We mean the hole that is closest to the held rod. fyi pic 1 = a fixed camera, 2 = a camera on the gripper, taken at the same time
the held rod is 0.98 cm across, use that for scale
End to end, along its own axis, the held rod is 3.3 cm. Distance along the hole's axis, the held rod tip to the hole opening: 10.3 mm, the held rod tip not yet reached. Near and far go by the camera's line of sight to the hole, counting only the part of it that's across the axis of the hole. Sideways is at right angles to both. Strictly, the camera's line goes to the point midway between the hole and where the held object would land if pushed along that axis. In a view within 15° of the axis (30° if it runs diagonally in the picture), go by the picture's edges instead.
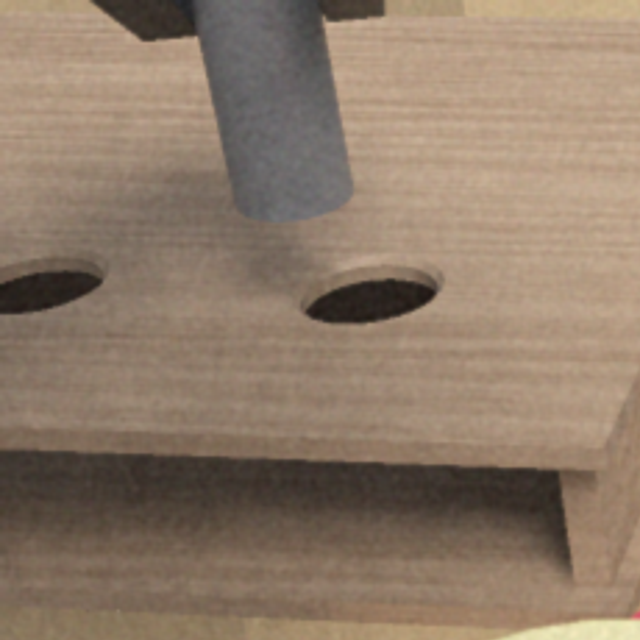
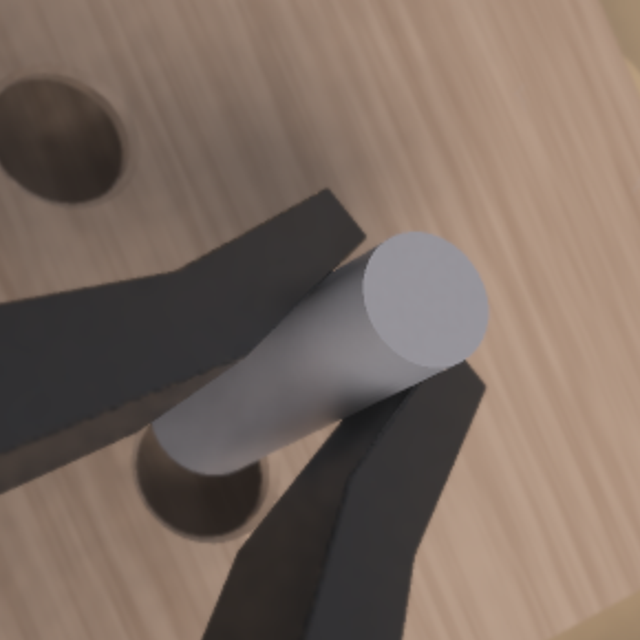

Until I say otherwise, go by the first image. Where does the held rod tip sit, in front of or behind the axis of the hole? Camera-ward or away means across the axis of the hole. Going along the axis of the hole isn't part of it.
In front
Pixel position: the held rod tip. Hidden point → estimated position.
(294, 196)
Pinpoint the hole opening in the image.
(368, 288)
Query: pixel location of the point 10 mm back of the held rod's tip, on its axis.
(271, 80)
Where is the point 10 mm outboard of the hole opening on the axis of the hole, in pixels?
(347, 181)
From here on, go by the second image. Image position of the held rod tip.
(210, 414)
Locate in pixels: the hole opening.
(208, 467)
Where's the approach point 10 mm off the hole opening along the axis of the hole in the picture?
(264, 438)
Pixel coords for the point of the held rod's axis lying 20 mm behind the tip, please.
(335, 348)
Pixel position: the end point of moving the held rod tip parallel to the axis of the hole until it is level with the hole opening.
(153, 446)
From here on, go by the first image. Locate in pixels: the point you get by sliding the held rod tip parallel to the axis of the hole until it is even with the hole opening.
(317, 307)
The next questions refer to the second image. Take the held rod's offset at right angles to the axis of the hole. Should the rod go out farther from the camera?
Yes
